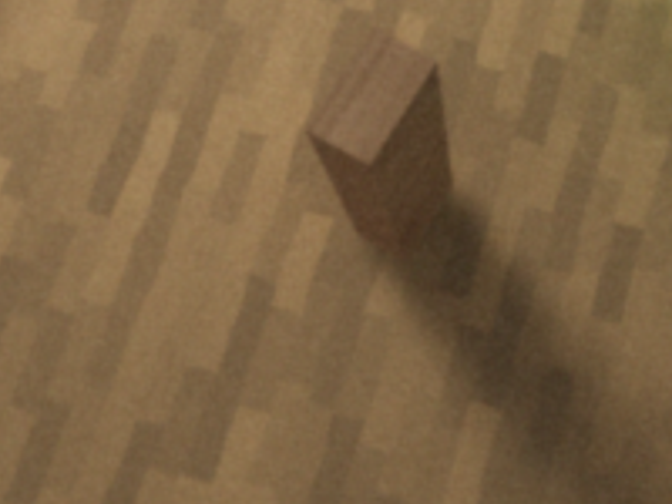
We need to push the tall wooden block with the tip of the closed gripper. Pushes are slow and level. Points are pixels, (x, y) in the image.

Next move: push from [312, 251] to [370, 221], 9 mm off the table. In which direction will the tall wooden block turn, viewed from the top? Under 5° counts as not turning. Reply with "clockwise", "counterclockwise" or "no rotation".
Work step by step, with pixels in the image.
In the image, it goes mostly right.
The center of mass is at [391, 162]. Projected to the push's height, it's at [404, 204].
The push's line passes through the center of mass.
Pushing right, through the center of mass, slides it with almost no turn.
Answer: no rotation
